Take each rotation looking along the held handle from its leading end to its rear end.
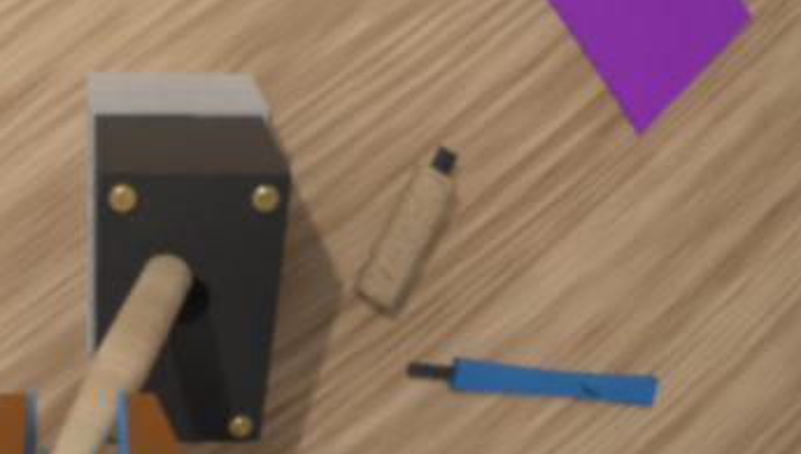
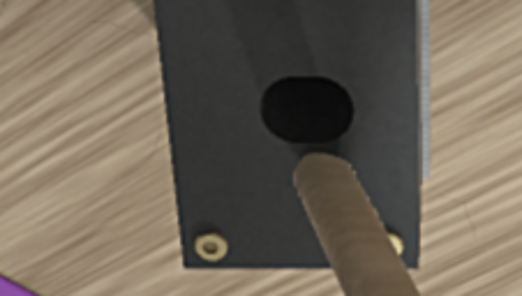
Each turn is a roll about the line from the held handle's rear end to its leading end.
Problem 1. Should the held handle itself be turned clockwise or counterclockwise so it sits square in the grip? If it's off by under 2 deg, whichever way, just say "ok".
clockwise
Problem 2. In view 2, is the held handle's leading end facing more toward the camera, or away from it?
away
